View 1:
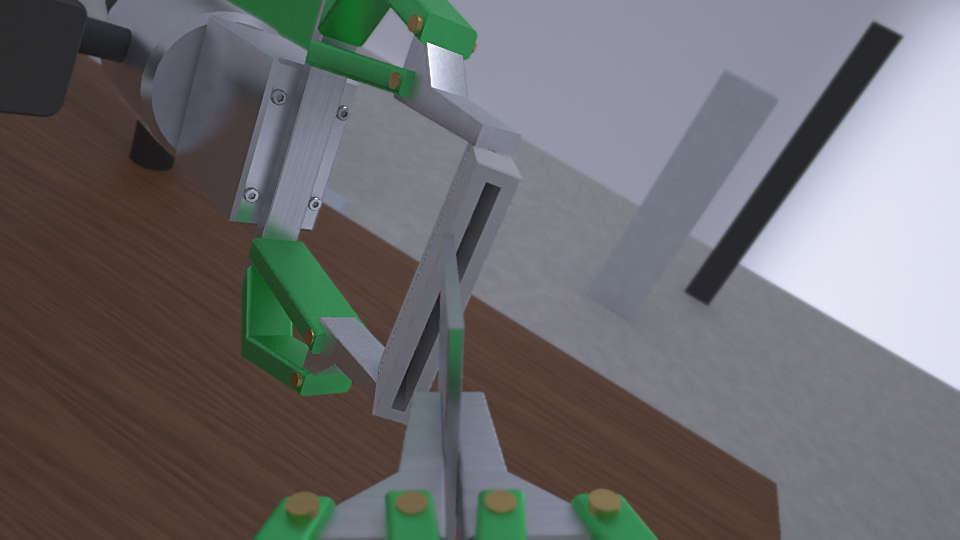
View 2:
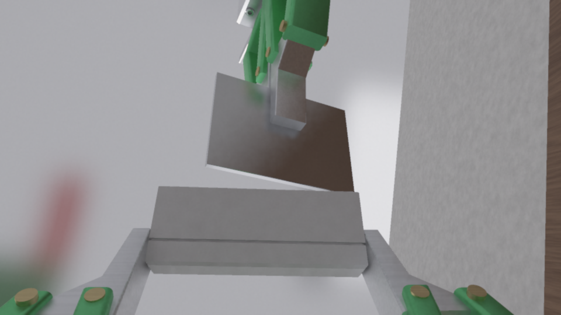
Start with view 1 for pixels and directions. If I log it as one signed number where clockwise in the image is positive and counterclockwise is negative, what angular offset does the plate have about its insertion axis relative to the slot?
-20°

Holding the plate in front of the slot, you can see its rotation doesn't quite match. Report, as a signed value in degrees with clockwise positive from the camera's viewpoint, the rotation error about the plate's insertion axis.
-20 degrees

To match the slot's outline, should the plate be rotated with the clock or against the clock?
with

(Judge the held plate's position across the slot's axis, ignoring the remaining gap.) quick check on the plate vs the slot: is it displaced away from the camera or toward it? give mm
away from the camera, 9.7 mm
